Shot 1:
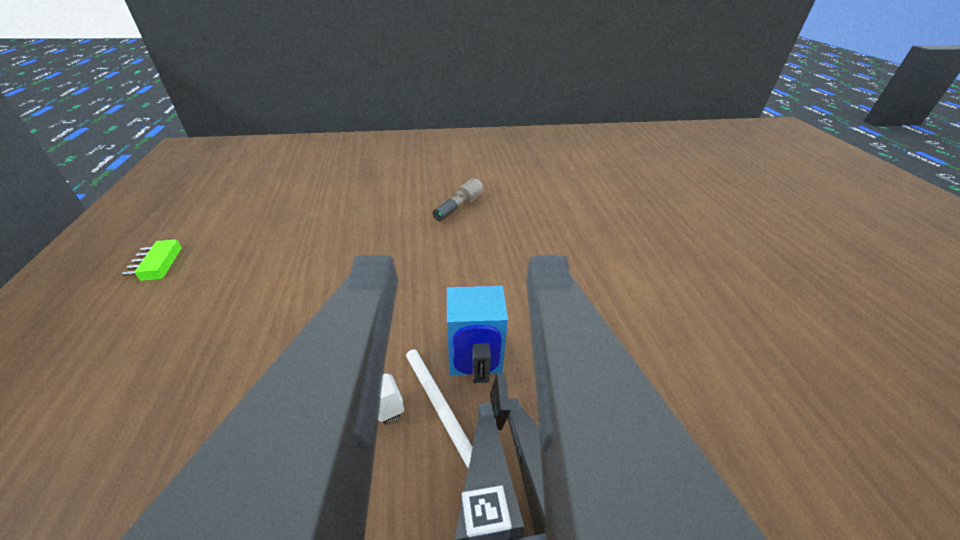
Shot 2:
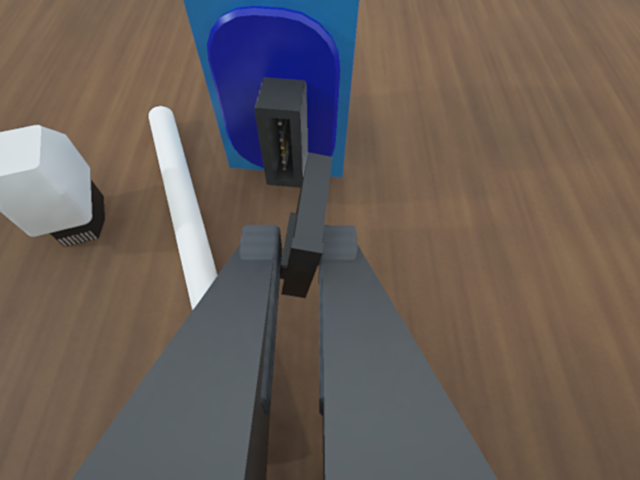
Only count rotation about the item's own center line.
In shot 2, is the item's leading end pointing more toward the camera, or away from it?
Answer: away
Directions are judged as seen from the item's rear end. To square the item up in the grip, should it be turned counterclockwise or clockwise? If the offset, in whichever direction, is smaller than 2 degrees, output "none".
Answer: counterclockwise
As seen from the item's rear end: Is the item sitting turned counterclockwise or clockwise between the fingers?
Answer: clockwise
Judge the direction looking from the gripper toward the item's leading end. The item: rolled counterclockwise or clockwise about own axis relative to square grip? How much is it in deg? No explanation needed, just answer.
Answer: 9 degrees clockwise
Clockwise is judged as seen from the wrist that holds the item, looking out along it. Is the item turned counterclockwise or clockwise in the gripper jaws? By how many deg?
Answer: 9 degrees clockwise
